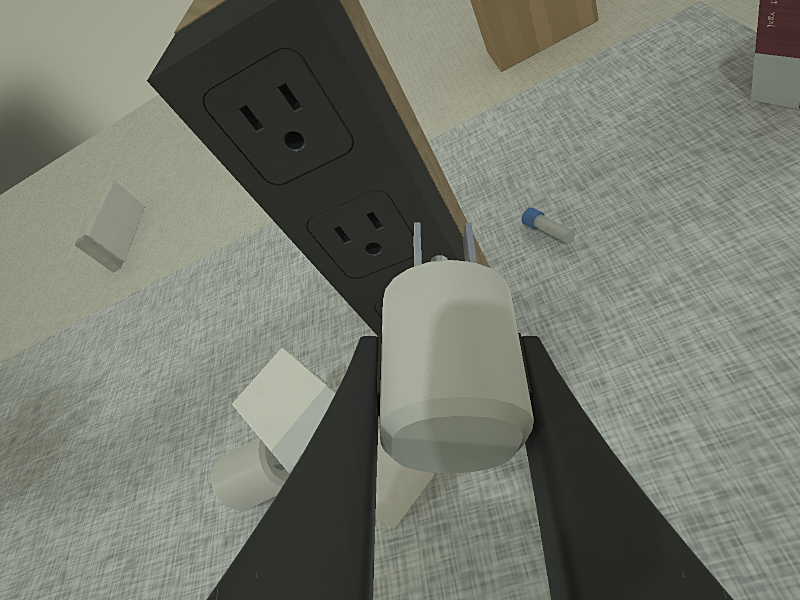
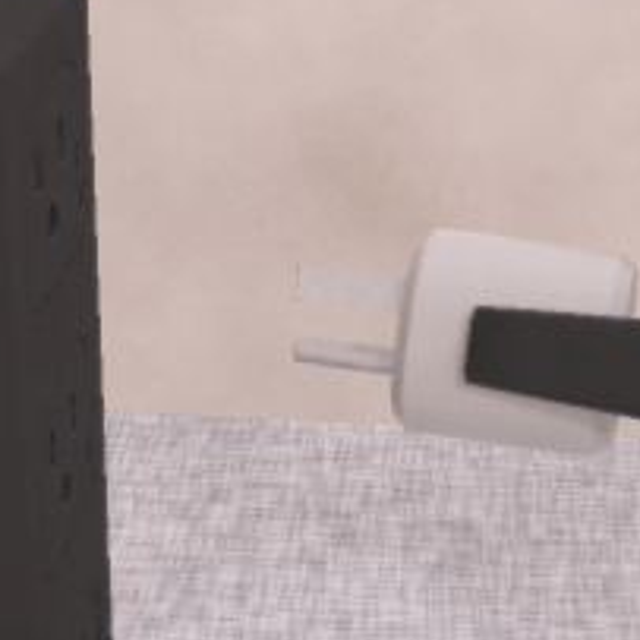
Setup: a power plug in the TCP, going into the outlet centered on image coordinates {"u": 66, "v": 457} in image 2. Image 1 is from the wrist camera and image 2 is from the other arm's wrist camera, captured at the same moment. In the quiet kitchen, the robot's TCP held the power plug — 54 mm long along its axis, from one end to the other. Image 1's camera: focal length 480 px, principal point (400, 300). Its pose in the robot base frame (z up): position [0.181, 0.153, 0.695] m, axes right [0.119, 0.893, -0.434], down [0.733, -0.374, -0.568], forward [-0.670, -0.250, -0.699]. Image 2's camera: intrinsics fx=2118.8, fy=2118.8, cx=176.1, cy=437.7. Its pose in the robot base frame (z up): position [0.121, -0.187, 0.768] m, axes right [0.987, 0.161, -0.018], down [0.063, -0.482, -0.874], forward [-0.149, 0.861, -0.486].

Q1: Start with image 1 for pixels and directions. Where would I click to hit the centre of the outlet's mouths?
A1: (365, 238)
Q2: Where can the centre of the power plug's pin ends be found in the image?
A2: (440, 244)
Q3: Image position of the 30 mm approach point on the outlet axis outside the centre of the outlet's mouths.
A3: (367, 303)
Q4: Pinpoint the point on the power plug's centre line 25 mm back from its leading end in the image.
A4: (446, 322)
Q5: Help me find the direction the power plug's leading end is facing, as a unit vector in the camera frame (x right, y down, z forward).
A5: [0.00, -0.79, 0.61]
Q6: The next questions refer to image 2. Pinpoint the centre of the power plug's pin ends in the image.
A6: (300, 313)
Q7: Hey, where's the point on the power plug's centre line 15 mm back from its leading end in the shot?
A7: (386, 325)
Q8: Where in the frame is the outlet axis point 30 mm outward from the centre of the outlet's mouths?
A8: (245, 474)
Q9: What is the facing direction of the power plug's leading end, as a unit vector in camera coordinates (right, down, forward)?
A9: [-0.95, -0.15, 0.26]
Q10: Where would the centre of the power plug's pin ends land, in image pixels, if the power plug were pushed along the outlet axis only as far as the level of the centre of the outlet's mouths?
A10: (107, 298)
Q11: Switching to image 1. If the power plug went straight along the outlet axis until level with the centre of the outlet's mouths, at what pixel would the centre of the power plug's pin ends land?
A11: (426, 170)
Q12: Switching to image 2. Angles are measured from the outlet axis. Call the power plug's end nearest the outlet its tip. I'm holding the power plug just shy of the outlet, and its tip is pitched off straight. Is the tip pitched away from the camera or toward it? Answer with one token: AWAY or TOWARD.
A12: AWAY
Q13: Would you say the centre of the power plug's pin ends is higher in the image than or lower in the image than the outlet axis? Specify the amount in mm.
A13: 27.4 mm higher
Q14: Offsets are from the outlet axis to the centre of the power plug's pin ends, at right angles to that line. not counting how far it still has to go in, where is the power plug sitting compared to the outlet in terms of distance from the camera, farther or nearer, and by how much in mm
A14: farther, 19.2 mm
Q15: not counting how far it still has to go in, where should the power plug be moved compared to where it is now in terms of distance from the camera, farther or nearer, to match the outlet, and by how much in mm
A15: nearer, 19.2 mm
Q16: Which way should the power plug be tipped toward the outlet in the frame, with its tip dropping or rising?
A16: dropping
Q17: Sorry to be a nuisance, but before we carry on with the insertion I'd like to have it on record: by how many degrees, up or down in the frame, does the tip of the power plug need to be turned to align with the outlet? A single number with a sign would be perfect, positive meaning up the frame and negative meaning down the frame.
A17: -3°
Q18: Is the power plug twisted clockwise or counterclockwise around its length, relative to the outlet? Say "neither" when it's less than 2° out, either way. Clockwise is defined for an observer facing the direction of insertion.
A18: clockwise
